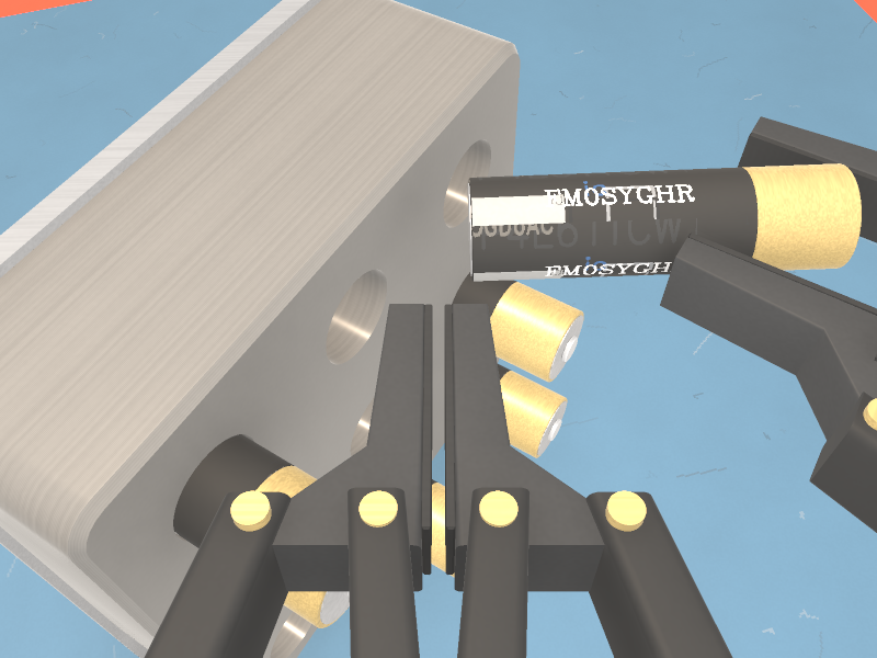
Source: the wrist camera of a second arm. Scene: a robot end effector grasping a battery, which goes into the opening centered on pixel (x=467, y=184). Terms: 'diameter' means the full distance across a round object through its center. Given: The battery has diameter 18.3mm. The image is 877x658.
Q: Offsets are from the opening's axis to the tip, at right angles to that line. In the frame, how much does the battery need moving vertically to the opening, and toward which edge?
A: 7.8 mm, toward the top edge

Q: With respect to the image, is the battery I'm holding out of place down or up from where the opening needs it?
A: down

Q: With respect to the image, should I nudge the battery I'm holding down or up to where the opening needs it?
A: up

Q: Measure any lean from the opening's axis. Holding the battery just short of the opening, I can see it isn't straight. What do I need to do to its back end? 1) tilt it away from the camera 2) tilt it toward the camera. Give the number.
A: 2

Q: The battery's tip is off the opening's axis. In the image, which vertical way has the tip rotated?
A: Down

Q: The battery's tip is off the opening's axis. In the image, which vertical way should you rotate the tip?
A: Up

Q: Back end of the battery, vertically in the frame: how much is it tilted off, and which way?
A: 25°, up

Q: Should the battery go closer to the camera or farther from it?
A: Farther
